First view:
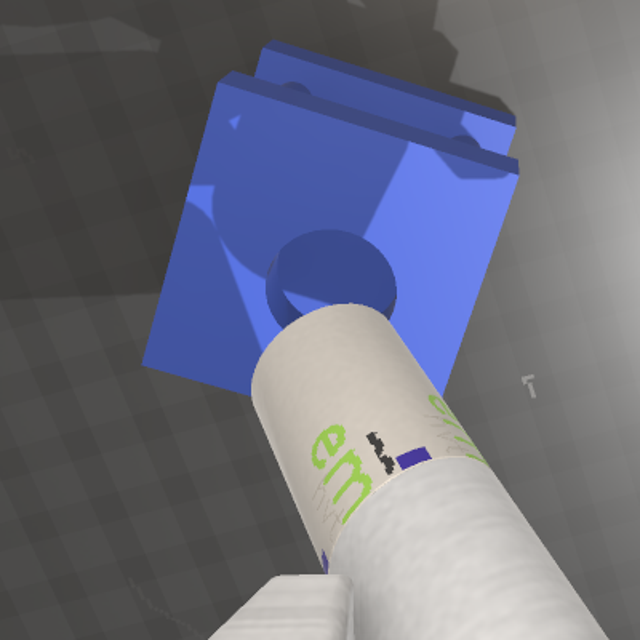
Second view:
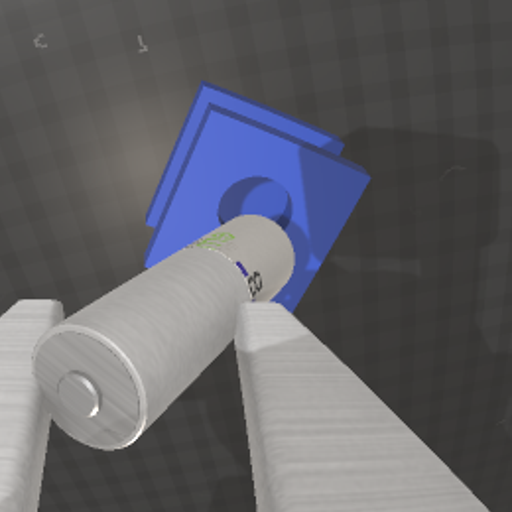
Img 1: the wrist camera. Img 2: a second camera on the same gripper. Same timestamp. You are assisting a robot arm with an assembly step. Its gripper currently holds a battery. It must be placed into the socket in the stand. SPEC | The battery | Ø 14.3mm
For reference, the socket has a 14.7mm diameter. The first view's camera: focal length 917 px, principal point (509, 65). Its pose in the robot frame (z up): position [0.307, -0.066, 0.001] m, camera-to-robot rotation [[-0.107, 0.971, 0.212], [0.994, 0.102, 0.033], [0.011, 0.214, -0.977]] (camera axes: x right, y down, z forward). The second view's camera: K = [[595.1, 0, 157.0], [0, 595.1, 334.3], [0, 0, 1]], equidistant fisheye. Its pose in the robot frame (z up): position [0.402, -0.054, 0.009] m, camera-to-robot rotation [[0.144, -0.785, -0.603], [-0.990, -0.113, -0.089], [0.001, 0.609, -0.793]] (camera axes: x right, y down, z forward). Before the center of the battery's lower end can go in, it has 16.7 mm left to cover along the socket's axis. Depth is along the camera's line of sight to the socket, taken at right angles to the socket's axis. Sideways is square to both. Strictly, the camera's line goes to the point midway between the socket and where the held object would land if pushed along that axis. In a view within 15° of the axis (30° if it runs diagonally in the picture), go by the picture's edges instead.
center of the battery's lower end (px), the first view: (325, 367)
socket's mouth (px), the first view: (331, 290)
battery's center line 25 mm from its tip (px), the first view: (440, 575)
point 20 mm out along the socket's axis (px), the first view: (291, 390)
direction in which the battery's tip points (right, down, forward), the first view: [-0.49, -0.34, 0.80]
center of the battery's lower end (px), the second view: (254, 255)
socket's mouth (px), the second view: (255, 211)
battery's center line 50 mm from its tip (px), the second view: (83, 391)
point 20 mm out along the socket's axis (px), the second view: (272, 264)
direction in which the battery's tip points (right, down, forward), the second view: [0.48, -0.38, 0.79]
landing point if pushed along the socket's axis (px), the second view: (242, 212)
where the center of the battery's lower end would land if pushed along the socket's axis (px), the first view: (353, 287)

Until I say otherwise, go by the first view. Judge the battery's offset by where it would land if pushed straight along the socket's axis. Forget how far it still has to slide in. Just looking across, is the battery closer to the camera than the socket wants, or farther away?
closer

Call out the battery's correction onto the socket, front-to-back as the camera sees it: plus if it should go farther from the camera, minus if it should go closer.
+1.2 mm

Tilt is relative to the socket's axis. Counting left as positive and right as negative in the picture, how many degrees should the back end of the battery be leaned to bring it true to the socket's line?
31°
